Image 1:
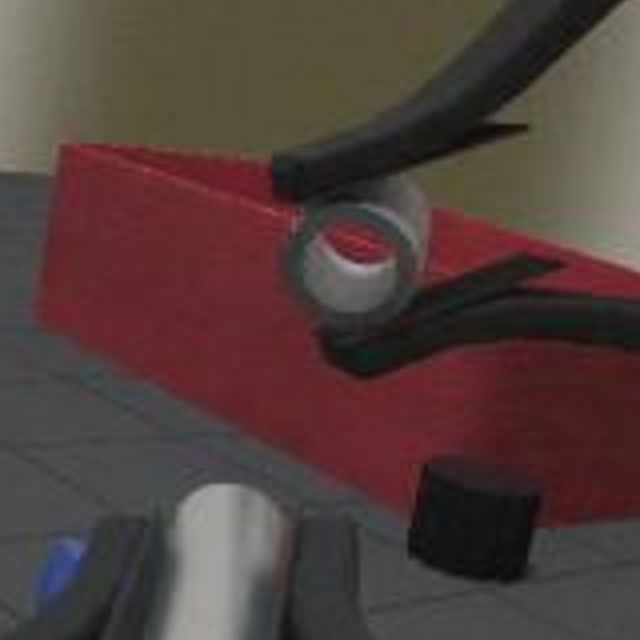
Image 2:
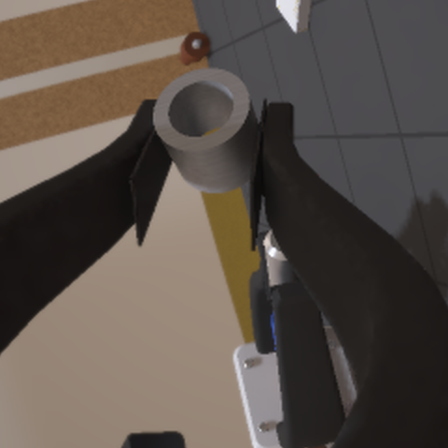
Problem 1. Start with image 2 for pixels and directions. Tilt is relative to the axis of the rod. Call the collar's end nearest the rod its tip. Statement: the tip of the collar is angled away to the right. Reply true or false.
true
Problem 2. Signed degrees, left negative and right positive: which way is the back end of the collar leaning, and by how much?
-8°
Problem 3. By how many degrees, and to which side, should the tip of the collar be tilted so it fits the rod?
8° to the left
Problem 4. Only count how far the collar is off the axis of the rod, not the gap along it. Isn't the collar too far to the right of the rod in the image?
No
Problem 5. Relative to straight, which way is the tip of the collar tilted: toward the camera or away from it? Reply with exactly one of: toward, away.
away
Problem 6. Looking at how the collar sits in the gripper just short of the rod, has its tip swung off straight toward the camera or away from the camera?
Its tip has swung 9° away from the camera.
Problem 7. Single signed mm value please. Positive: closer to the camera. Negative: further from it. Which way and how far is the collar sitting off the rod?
16.6
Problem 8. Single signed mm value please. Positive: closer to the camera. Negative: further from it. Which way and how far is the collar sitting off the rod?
16.6
